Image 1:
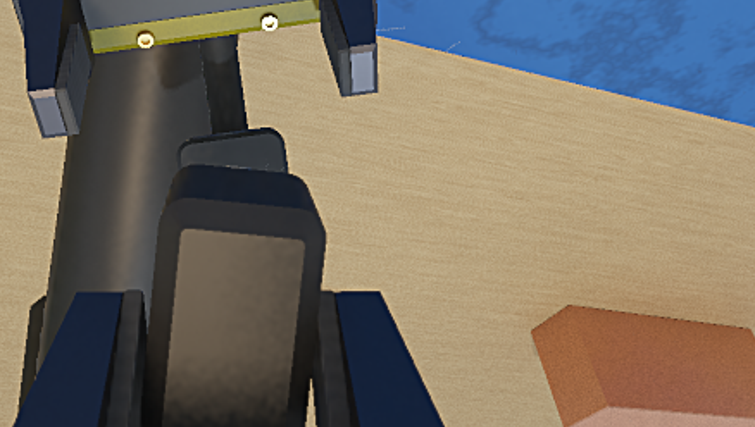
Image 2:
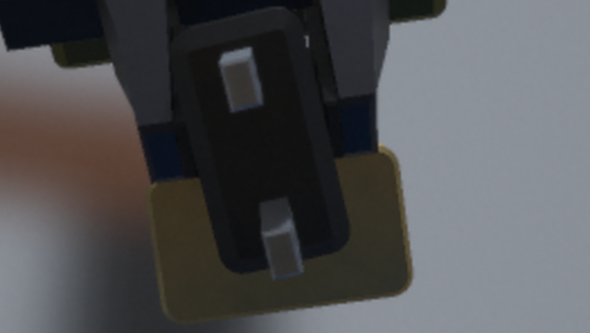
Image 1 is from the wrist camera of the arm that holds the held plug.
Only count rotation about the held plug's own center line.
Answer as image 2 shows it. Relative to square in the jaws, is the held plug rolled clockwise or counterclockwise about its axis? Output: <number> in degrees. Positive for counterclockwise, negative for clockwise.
6
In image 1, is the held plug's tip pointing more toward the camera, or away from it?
away
